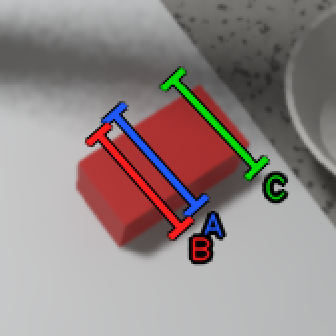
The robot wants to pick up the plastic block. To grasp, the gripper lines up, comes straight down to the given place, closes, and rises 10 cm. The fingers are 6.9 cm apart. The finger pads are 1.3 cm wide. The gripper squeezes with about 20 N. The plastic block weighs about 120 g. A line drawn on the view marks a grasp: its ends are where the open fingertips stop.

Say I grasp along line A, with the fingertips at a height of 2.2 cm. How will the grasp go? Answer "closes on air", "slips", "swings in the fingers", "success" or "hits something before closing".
success
